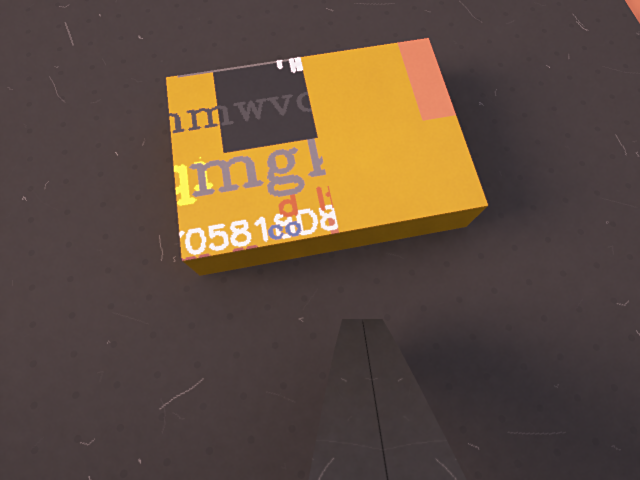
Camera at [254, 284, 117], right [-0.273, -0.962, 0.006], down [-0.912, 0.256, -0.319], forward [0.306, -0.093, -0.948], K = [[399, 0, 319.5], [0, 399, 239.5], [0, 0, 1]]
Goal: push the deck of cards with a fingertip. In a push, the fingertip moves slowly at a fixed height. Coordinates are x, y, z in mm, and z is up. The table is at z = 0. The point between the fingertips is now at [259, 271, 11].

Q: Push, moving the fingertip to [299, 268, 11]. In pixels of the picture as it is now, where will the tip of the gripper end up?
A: [328, 203]

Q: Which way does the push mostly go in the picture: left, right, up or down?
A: up

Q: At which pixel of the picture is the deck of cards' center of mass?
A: [318, 152]

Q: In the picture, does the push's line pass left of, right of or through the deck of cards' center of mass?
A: Through it

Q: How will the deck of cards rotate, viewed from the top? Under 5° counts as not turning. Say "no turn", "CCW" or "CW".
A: no turn

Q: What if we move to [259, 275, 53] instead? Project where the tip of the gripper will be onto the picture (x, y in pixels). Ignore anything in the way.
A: [363, 326]

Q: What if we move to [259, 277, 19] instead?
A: [339, 344]
